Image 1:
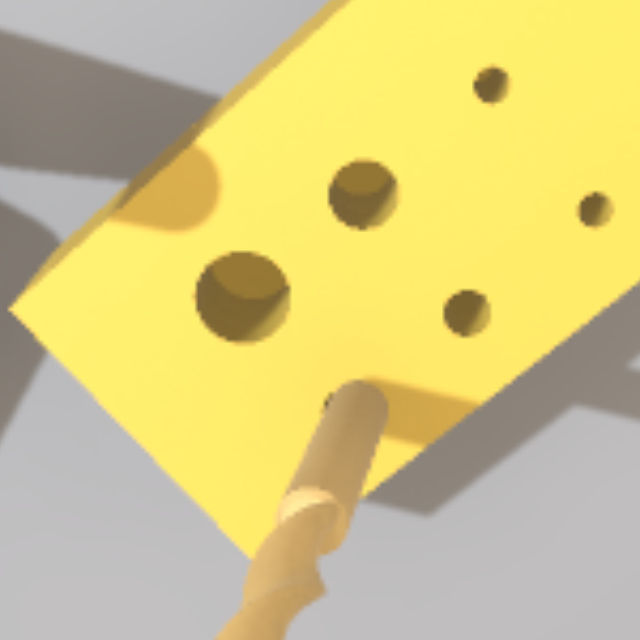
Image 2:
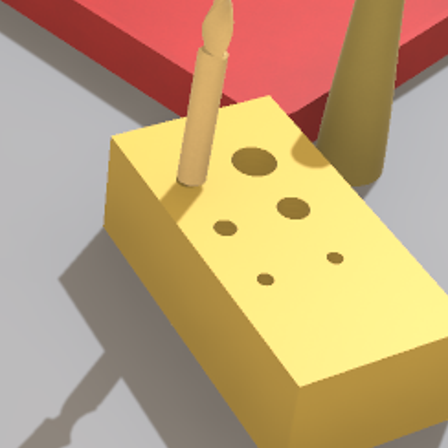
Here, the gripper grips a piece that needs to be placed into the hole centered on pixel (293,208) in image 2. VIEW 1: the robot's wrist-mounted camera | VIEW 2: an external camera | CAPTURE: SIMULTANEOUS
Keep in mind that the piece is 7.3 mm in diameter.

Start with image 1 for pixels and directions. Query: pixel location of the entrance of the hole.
(363, 194)
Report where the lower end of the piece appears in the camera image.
(359, 407)
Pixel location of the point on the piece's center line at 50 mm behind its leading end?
(285, 584)
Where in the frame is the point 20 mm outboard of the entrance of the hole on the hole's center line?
(366, 233)
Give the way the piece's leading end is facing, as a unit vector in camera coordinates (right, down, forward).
[0.20, -0.31, 0.93]
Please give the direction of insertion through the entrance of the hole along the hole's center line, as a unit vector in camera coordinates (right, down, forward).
[0.06, -0.34, 0.94]
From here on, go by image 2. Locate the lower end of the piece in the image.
(191, 180)
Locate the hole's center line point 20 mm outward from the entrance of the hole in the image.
(304, 144)
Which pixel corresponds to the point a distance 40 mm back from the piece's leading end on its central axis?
(215, 37)
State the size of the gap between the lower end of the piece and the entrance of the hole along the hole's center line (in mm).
1.6 mm
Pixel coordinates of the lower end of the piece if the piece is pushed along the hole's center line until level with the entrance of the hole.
(190, 184)
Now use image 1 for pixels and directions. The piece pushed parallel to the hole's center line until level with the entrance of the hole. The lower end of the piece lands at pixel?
(359, 402)
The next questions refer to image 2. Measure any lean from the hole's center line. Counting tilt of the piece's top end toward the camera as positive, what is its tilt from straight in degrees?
-8°
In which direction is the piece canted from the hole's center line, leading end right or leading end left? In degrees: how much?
Left, 2°
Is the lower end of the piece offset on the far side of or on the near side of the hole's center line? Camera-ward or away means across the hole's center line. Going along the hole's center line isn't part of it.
Far side
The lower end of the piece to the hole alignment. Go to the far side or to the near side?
Near side
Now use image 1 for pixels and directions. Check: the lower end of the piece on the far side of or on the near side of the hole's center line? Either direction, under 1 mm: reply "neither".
Far side
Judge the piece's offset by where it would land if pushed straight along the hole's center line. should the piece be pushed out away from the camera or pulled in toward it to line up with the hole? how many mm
pulled in toward the camera, 25.8 mm
